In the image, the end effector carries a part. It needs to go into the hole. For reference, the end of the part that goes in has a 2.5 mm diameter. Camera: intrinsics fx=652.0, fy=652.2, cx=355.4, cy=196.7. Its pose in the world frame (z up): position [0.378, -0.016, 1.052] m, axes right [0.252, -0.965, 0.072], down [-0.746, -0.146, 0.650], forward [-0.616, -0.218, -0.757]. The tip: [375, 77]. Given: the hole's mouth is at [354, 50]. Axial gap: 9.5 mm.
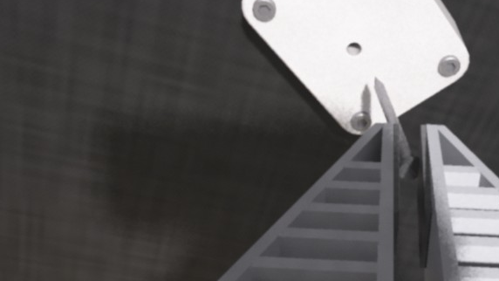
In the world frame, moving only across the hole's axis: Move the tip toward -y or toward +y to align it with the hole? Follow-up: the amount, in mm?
+y, 4.7 mm

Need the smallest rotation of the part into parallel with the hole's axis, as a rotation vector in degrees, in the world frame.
[-9, 4, 0]

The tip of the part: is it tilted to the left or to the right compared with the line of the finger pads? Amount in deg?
Left, 15°

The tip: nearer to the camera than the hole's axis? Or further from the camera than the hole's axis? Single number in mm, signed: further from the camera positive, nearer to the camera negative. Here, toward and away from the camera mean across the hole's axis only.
2.8

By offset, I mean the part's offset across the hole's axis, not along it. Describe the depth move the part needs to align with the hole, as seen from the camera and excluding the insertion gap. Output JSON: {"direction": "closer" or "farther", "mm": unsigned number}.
{"direction": "closer", "mm": 2.8}

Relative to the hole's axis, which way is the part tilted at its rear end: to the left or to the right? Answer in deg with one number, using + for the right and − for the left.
7

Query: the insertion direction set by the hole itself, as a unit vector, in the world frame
[0.00, 0.00, -1.00]

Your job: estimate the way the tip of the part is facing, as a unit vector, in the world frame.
[0.06, 0.16, -0.98]

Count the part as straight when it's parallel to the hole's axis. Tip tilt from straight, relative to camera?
7° toward the camera.

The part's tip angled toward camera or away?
toward

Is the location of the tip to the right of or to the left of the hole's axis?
Right

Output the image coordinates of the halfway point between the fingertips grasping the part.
[407, 150]

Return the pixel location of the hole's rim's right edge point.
[361, 48]

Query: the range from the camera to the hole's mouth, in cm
16.1 cm

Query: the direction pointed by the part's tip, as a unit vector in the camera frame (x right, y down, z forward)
[-0.21, -0.71, 0.67]

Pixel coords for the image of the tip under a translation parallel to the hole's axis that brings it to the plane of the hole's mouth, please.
[371, 57]
